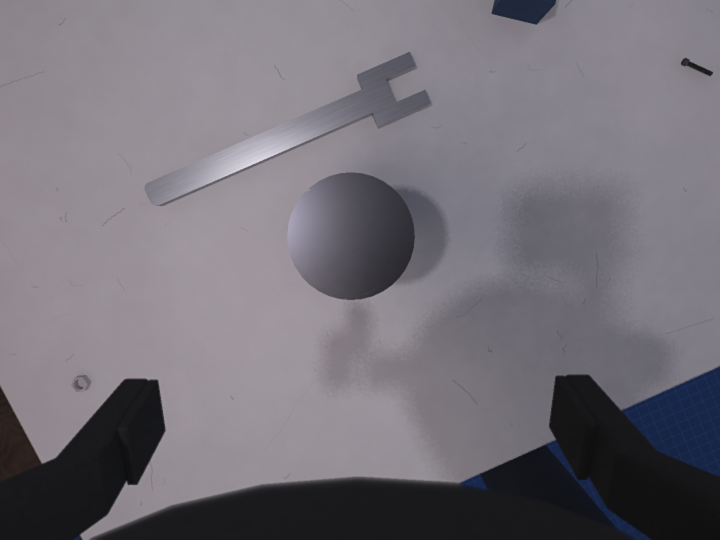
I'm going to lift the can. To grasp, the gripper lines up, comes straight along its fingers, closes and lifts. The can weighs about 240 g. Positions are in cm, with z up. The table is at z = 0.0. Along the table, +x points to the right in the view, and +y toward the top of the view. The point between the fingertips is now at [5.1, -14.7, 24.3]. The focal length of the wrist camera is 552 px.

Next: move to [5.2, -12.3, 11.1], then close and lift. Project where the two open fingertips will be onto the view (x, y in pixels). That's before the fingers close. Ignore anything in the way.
[263, 257] and [453, 256]

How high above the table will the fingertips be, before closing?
11.1 cm

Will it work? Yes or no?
Yes
